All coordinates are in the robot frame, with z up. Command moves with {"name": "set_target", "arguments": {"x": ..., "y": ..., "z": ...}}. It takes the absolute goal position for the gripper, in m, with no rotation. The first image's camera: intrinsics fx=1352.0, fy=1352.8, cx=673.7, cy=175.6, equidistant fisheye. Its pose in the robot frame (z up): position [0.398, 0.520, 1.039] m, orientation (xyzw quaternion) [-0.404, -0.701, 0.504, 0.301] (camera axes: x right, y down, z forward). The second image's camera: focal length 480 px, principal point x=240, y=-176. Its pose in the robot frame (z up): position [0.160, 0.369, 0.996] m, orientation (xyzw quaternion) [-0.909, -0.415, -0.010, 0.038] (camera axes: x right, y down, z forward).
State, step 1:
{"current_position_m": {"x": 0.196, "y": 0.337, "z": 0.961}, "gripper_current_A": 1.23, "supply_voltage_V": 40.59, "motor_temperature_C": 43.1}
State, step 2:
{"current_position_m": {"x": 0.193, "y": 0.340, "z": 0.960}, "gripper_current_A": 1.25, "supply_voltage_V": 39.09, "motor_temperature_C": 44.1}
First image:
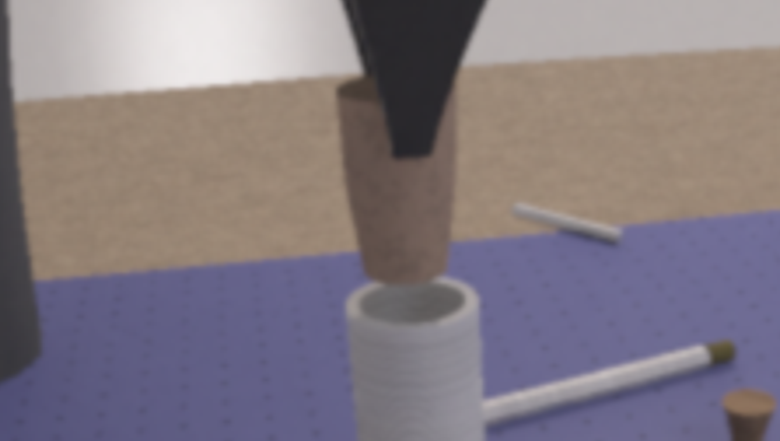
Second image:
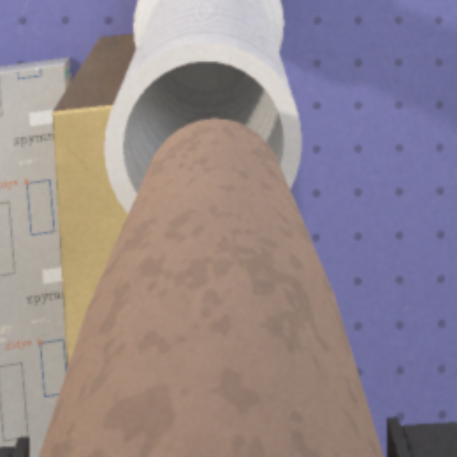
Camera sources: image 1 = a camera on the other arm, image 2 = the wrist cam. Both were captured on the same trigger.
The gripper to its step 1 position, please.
{"name": "set_target", "arguments": {"x": 0.196, "y": 0.337, "z": 0.961}}
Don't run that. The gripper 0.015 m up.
{"name": "set_target", "arguments": {"x": 0.193, "y": 0.340, "z": 0.975}}
